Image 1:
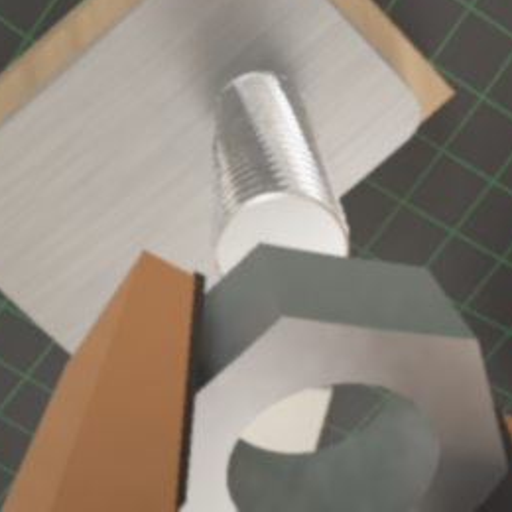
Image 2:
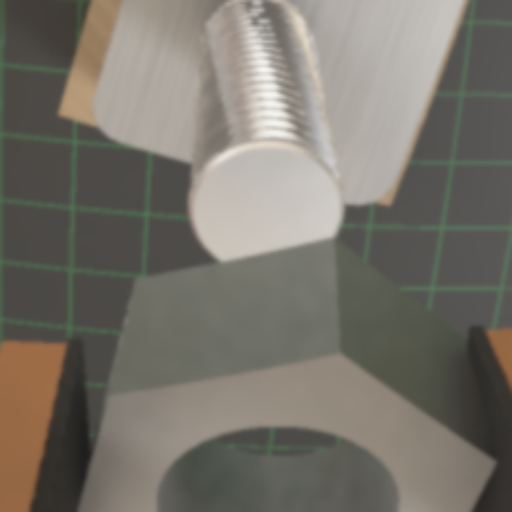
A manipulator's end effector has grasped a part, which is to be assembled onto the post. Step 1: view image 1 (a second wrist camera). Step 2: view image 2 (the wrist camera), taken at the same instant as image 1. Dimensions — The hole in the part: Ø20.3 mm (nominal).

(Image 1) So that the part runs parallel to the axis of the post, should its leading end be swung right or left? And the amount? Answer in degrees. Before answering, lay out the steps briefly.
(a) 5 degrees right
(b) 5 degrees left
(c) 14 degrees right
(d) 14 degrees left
Leading end at (304, 380)
10 mm back along its center line: (321, 430)
If it were straight, that would be at (313, 433)
The difference has a component of 8.3 px right
At about 10.06 px/mm, that's 8.3 / 10.06 = 0.8 mm
Its rear end leans asin(0.8 / 10) = 5° that way, so its leading end points left
=> a
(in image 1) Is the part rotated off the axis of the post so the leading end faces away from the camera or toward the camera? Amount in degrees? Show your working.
Leading end at (304, 380)
10 mm back along its center line: (321, 430)
If it were straight, that would be at (313, 433)
The difference has a component of 1.8 px toward the camera
At about 7.46 px/mm, that's 1.8 / 7.46 = 0.2 mm
Its rear end leans asin(0.2 / 10) = 1° that way, so its leading end points away from the camera
=> 1 degree away
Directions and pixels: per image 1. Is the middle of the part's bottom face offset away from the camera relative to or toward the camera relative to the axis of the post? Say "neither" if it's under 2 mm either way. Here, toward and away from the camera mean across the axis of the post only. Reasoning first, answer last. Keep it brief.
Image 1: leading end at (304, 380), post at (282, 254)
Image 2: leading end at (281, 384), post at (266, 212)
Let g be the gap along the axis, d the offset away from image 1's camera, and s the offset to the right in image 1
s ≈ 0.3 mm
In image 1 it looks 14.7 mm out along the axis: 0.45 g + 0.89 d = 14.7
In image 2 it looks 17.3 mm out along the axis: 0.47 g - 0.72 d + 0.51 s = 17.3
Solving: g = 34.8 mm, d = -1.1 mm
=> neither
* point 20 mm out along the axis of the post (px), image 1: (292, 324)
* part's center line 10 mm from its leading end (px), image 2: (279, 454)
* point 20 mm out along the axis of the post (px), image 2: (271, 297)
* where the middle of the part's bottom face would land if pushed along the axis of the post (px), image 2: (270, 219)
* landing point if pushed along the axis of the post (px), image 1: (283, 247)
